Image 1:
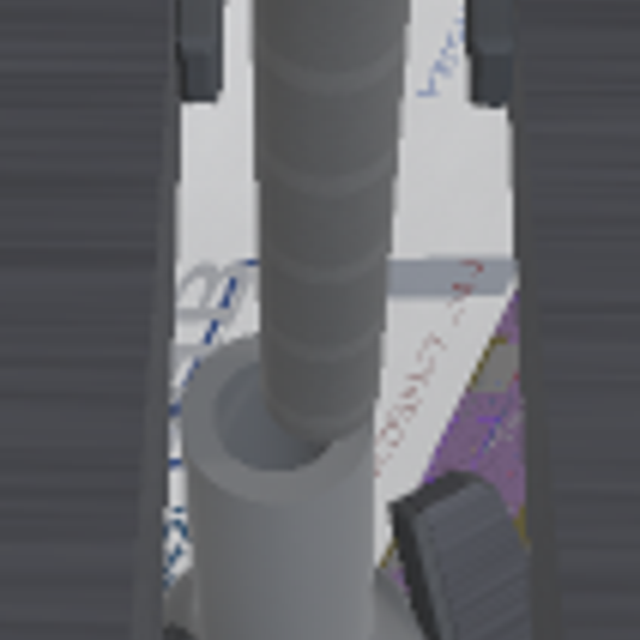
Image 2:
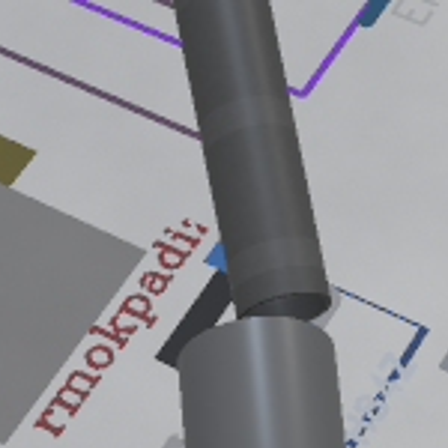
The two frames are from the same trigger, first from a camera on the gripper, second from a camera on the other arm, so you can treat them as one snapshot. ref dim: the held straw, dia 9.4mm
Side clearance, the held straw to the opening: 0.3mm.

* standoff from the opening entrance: 4 mm
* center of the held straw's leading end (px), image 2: [284, 312]
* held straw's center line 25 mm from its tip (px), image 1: [323, 252]
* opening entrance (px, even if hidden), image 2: [256, 358]
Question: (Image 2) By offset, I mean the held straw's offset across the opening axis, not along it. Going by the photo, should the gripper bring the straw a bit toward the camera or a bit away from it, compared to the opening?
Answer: A bit away from the camera, 2 mm.
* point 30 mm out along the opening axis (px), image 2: [230, 96]
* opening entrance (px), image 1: [276, 414]
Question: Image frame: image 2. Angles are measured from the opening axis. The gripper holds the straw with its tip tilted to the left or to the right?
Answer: The tip is tilted to the right.
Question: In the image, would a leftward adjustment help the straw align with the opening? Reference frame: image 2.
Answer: Yes
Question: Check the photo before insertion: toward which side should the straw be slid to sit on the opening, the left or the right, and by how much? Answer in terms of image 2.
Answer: The left, 3 mm
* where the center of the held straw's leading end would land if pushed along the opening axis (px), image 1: [320, 410]
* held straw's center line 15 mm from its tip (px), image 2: [254, 165]
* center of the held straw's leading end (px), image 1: [320, 383]
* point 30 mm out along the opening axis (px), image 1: [268, 181]
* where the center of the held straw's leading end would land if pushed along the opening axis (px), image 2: [288, 347]
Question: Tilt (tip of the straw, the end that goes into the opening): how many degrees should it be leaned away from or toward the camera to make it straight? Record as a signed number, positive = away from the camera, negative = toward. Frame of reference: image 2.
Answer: -11°
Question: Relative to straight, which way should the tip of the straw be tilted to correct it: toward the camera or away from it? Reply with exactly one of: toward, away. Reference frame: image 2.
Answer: toward
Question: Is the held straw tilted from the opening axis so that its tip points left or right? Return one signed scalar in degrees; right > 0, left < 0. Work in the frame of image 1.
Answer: -1
